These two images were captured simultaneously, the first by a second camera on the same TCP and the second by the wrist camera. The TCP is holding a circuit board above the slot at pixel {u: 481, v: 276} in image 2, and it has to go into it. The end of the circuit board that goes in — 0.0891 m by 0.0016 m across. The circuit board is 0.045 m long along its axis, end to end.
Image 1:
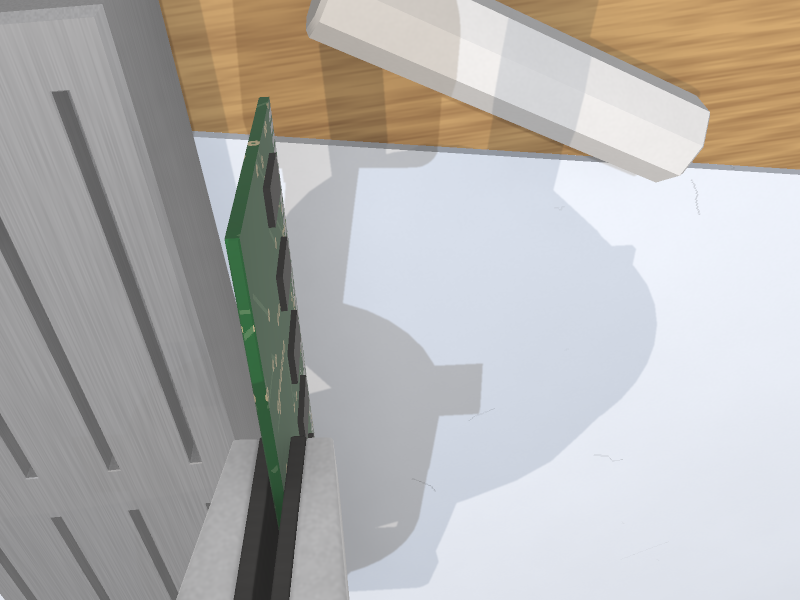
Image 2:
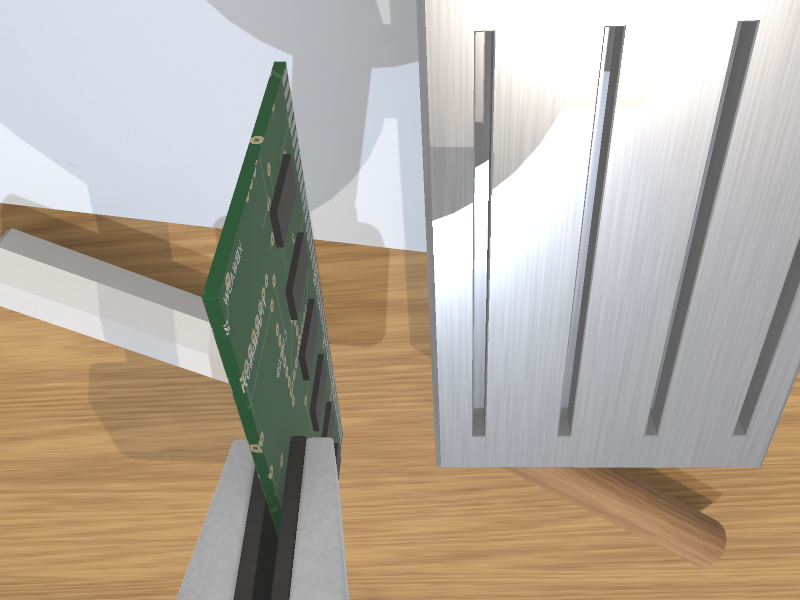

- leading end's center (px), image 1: (296, 330)
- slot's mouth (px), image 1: (141, 314)
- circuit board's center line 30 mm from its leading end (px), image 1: (288, 446)
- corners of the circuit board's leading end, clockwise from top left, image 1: (260, 110), (271, 110), (321, 488), (314, 488)
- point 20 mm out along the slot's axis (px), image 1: (119, 392)
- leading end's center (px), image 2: (316, 290)
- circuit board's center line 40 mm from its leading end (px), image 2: (283, 492)
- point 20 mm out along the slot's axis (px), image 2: (485, 352)
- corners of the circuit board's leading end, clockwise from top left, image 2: (276, 75), (288, 75), (342, 426), (334, 426)
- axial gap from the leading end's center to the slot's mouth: 6.0 mm
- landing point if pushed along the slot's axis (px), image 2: (321, 269)
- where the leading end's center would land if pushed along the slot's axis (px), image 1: (297, 309)

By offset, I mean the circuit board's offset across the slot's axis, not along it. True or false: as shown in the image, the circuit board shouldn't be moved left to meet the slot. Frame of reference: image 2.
True

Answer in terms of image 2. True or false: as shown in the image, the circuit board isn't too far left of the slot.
False

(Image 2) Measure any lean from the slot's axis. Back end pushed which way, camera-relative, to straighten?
Toward the camera.

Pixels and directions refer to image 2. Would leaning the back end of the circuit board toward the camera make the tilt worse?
No

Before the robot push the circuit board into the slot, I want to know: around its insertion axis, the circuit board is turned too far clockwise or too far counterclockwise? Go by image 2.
Too far clockwise

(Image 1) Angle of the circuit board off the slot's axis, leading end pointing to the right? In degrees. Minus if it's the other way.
2

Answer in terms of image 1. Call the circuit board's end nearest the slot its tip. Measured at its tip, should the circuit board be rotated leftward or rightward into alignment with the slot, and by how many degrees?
Leftward, 2°
